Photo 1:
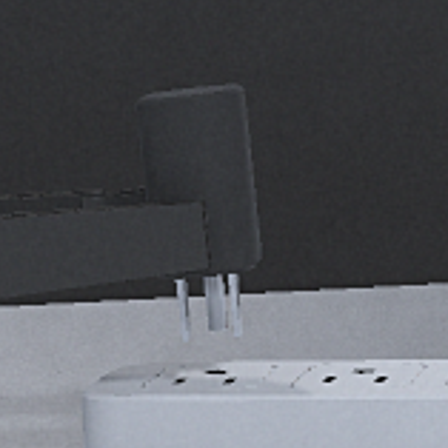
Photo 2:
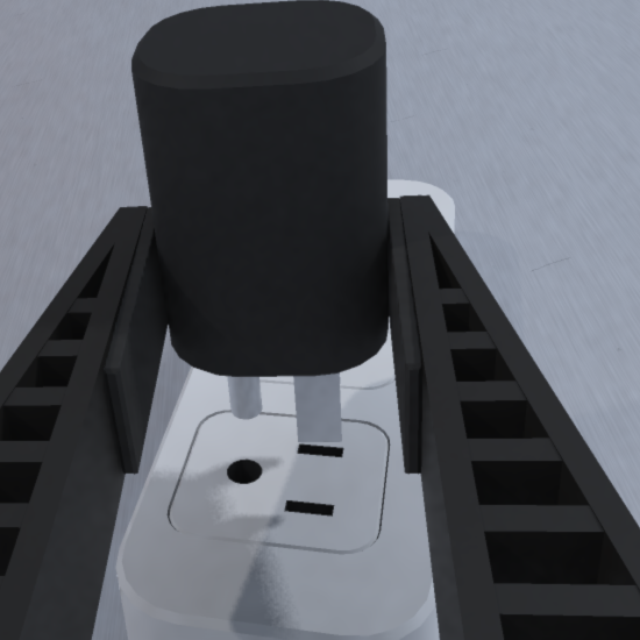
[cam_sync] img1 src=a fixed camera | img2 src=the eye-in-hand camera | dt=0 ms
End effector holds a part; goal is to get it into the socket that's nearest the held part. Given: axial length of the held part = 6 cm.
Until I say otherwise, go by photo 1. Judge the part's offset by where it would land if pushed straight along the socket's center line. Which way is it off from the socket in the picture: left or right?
Right
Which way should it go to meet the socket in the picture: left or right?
Left
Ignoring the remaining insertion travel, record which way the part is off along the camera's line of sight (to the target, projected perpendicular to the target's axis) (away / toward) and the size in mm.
Toward, 1 mm
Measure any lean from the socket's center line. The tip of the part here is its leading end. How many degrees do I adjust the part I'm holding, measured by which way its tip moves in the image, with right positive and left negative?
-3°
